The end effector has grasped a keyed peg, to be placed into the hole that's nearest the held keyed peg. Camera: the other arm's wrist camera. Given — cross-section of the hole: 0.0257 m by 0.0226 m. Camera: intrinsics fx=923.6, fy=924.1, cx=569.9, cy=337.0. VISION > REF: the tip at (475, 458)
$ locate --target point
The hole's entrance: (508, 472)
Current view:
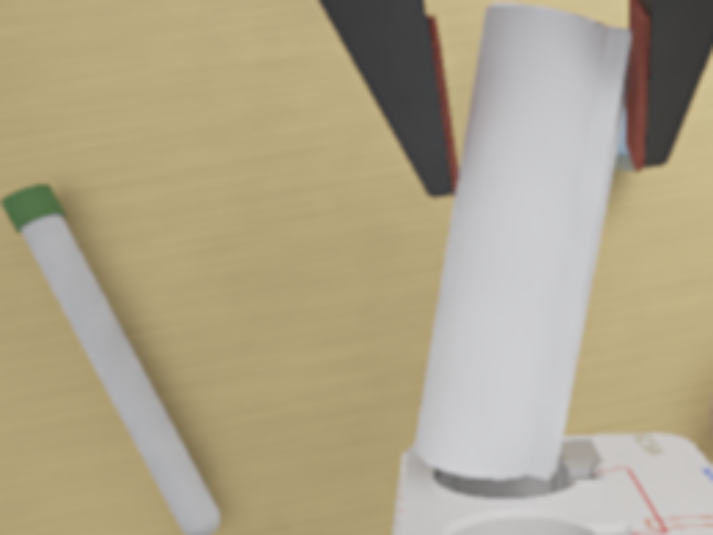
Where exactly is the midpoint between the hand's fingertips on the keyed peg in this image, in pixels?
(545, 170)
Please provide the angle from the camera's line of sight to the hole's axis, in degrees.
71°
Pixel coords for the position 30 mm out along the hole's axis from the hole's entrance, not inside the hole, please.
(508, 290)
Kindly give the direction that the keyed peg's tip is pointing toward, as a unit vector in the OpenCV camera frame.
[-0.18, 0.97, 0.17]
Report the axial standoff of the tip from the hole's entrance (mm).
2 mm
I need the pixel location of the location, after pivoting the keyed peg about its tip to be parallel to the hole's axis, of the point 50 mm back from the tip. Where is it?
(472, 145)
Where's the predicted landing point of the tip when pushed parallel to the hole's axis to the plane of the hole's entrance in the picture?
(475, 471)
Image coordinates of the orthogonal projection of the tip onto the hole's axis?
(508, 458)
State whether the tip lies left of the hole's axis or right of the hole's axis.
Left
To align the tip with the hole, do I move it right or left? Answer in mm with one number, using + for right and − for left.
5
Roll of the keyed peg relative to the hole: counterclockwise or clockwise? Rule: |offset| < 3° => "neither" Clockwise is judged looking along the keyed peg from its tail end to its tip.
Clockwise
